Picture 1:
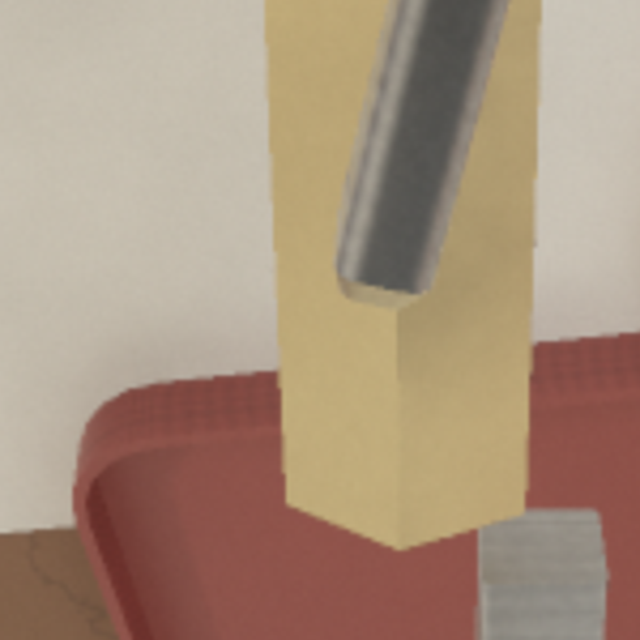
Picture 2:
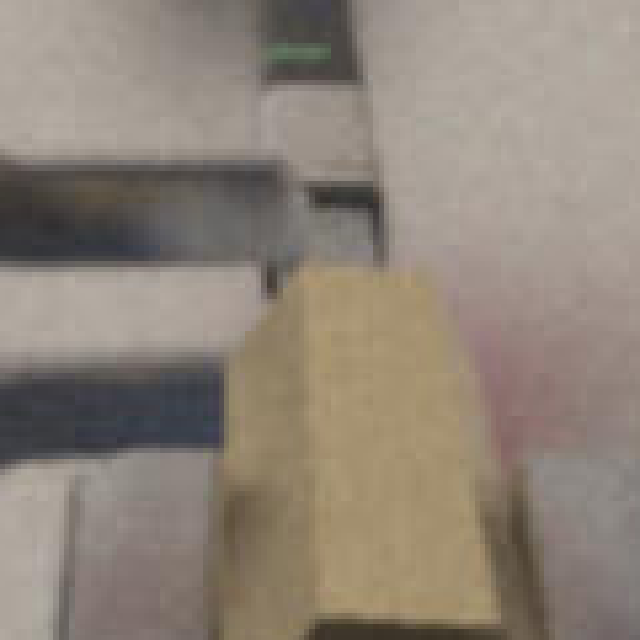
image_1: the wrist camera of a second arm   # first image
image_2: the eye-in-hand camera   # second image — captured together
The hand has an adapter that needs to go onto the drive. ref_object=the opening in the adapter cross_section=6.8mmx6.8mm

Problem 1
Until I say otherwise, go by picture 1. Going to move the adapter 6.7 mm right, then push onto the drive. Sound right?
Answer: No. Turn the adapter 26° clockwise, as seen from its tail end. Then make that move, and slide it straight on.
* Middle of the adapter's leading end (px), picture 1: [410, 475]
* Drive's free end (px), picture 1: [541, 546]
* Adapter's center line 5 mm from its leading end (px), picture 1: [409, 390]
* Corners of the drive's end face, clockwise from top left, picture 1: [478, 510], [598, 509], [608, 583], [481, 584]
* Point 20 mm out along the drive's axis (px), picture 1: [556, 192]
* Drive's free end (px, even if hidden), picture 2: [341, 446]
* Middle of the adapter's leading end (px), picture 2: [353, 367]
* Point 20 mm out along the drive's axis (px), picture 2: [356, 622]
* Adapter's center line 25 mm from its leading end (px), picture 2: [377, 594]
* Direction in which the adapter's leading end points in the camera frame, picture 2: [0.04, -0.17, 0.98]
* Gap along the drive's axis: 4.3 mm
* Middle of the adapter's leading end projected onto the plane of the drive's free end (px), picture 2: [349, 336]
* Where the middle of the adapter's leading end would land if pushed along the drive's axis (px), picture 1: [410, 543]
